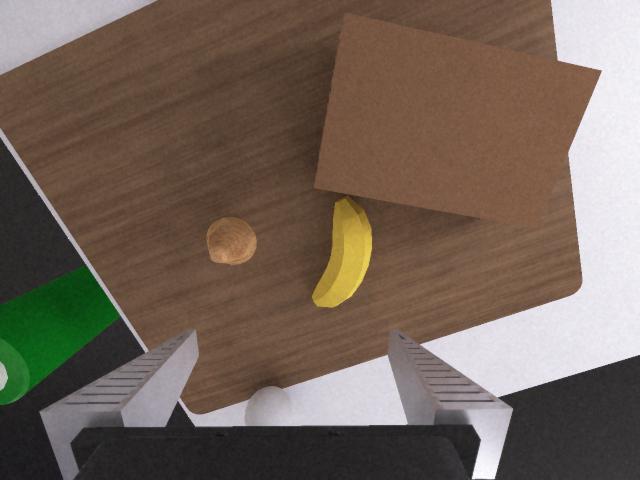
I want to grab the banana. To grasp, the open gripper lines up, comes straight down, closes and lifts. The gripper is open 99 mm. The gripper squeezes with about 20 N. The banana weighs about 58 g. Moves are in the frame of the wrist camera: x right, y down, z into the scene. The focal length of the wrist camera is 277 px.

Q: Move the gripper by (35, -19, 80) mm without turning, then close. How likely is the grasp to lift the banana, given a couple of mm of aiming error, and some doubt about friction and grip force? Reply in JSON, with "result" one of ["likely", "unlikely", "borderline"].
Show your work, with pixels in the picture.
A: Open fingertips: (285, 281) and (407, 282)
Their height above the table: 37 mm
Way in: clear.
Between the pads: nothing. They close 7 mm short of it.
Answer: {"result": "unlikely"}

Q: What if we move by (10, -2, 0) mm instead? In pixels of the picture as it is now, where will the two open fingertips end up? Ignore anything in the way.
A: (217, 337) and (408, 337)

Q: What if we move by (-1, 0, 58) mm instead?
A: (231, 313) and (367, 313)

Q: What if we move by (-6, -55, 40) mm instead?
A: (215, 236) and (365, 237)

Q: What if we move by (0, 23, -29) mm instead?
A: (166, 423) and (405, 421)
